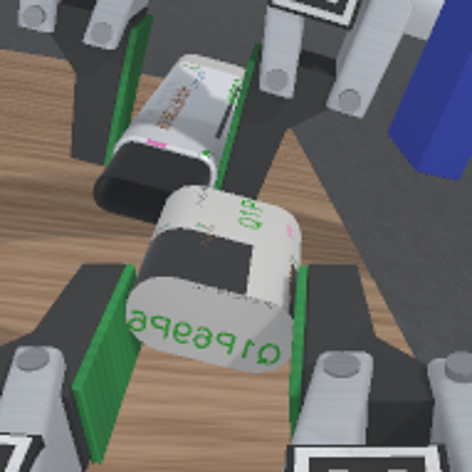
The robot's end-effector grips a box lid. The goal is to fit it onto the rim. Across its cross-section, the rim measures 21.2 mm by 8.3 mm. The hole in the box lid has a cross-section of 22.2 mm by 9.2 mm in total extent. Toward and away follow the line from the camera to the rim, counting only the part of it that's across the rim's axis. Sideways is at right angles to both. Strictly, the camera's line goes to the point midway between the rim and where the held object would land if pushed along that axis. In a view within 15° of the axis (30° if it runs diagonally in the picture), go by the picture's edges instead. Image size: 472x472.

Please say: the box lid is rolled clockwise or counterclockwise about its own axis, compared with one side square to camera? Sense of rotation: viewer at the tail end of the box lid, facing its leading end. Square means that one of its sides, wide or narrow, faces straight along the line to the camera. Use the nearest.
Clockwise

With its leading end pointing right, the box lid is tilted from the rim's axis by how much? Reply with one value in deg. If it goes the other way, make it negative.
-1

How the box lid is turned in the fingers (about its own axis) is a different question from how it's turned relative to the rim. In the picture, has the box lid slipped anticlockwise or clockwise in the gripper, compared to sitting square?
clockwise

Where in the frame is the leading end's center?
(231, 227)

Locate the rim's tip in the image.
(144, 202)

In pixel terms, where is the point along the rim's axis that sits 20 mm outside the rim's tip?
(119, 253)

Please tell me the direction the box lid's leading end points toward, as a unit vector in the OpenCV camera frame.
[-0.02, -0.50, 0.87]

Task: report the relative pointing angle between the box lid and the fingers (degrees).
1°

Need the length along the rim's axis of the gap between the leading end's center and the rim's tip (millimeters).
0.5 mm

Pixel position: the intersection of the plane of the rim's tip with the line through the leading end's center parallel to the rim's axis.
(231, 226)
